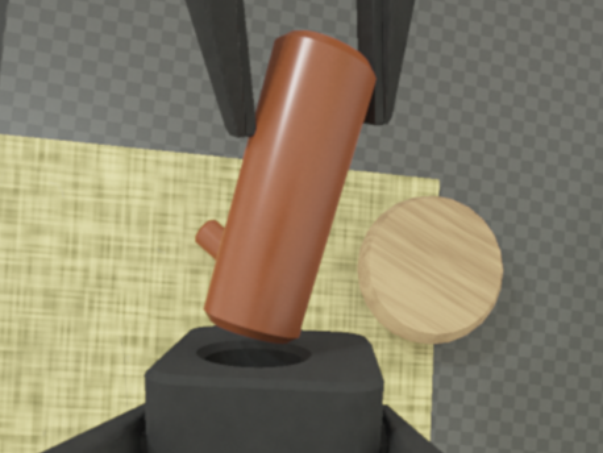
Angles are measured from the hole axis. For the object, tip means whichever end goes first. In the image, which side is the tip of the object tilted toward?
Left
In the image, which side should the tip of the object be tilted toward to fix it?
Right
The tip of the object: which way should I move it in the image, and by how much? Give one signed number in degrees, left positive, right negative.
-14.9°
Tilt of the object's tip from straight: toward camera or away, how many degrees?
Toward, 3.7°
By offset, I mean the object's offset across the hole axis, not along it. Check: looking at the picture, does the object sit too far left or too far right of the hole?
Too far left
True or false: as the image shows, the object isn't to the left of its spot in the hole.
False
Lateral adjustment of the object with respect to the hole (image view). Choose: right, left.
Right
